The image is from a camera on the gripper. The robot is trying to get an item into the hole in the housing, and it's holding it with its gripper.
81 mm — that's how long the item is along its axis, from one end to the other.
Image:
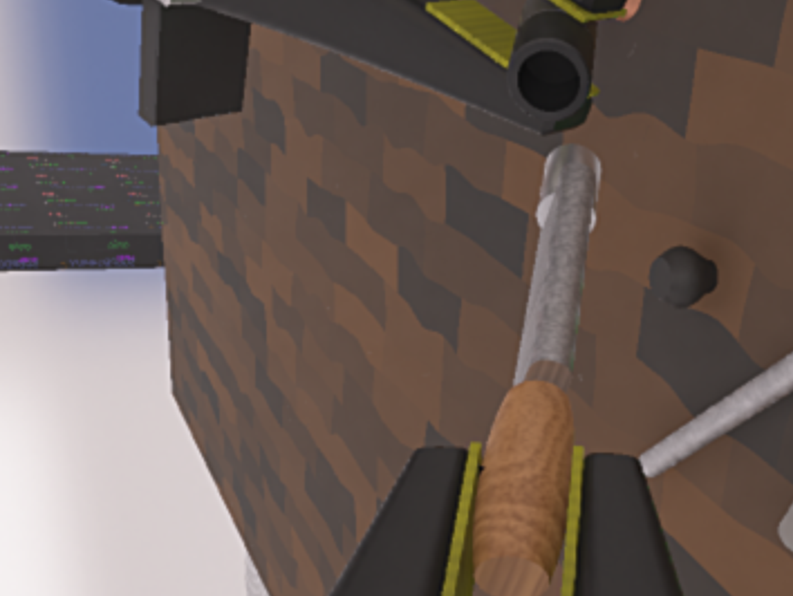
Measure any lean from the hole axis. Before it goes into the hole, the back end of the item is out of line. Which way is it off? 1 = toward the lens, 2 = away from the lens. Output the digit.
2
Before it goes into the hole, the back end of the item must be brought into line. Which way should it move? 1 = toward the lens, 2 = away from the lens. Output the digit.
1
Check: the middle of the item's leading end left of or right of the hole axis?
Right
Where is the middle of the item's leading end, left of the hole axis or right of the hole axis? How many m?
Right, 0.006 m
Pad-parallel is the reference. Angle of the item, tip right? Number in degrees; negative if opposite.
1
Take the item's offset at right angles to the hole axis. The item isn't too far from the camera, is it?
Yes, it is.
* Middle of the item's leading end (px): [573, 167]
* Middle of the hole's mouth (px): [548, 81]
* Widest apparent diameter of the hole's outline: 64 px
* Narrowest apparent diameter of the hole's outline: 60 px
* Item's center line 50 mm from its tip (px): [541, 382]
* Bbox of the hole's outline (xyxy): [517, 50, 580, 112]
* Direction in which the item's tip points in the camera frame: [0.05, -0.74, 0.67]
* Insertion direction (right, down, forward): [0.02, -0.68, 0.73]
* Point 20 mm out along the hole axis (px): [537, 142]
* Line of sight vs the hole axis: 24°
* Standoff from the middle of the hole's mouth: 0.001 m
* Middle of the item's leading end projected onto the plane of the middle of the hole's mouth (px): [574, 163]
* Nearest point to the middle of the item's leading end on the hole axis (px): [548, 85]
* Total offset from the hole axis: 0.014 m
